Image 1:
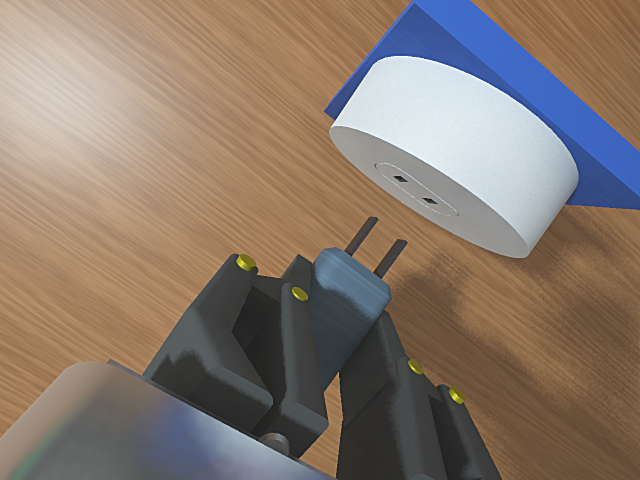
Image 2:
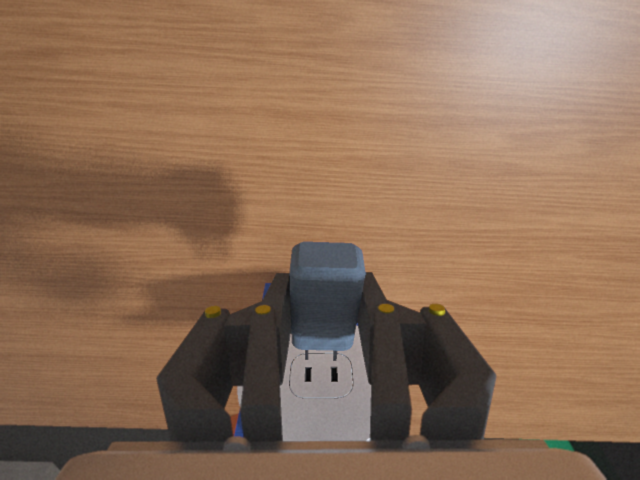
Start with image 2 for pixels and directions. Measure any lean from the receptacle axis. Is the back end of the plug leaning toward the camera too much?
Yes
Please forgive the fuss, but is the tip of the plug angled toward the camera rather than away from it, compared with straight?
No
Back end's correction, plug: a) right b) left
b
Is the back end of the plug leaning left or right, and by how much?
Right, 3°
